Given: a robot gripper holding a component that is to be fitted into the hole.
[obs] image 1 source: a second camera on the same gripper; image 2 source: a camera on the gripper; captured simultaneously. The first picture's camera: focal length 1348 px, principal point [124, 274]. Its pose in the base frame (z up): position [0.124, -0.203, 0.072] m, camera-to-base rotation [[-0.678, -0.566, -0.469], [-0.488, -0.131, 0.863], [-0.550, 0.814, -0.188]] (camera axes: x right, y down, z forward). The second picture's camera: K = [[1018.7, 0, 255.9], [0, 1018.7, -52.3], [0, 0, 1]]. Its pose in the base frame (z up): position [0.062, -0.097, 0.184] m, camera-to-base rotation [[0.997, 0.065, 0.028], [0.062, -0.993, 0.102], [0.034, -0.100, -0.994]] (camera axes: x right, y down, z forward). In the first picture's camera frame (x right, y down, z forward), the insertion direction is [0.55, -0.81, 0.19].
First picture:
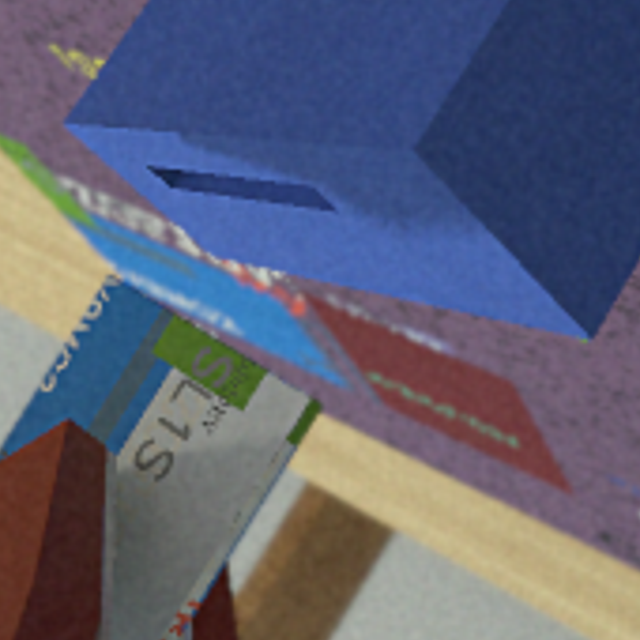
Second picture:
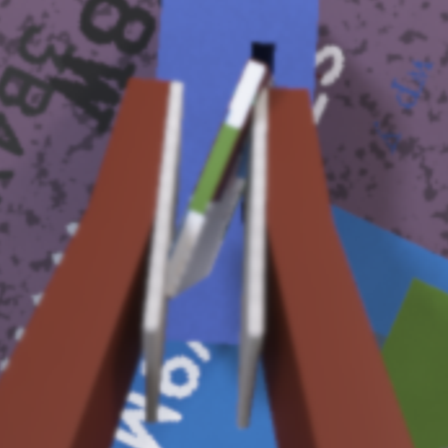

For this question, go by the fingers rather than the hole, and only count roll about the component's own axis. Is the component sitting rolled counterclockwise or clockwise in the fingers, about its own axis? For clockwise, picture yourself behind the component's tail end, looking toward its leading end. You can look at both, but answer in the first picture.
Clockwise

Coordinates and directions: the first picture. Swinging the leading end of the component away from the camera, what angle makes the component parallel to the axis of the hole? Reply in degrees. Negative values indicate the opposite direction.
10

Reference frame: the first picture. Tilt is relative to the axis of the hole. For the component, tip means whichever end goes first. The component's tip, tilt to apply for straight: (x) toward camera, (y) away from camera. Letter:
y

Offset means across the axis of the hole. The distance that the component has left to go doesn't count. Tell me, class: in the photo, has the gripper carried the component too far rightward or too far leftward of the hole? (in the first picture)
It has carried it too far rightward.

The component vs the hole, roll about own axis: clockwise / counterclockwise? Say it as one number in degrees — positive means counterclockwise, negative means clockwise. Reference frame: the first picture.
-19

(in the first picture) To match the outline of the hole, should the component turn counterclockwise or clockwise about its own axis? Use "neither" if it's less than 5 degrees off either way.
Counterclockwise

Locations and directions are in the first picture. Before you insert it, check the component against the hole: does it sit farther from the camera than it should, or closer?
Closer

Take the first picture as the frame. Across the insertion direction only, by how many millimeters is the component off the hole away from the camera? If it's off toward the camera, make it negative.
-3.2 mm
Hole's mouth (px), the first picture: [234, 187]
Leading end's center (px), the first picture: [209, 334]
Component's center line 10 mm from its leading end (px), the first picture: [143, 439]
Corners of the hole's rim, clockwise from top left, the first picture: [145, 165], [313, 186], [340, 212], [170, 188]
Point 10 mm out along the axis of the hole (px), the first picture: [170, 283]
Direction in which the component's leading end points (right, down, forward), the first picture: [0.53, -0.85, 0.02]
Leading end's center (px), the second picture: [238, 181]
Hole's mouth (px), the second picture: [258, 132]
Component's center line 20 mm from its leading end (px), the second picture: [223, 178]
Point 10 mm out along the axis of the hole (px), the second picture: [260, 138]
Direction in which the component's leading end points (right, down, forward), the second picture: [0.07, 0.24, 0.97]
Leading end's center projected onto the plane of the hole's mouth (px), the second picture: [237, 169]
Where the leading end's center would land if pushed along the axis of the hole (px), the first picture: [290, 210]
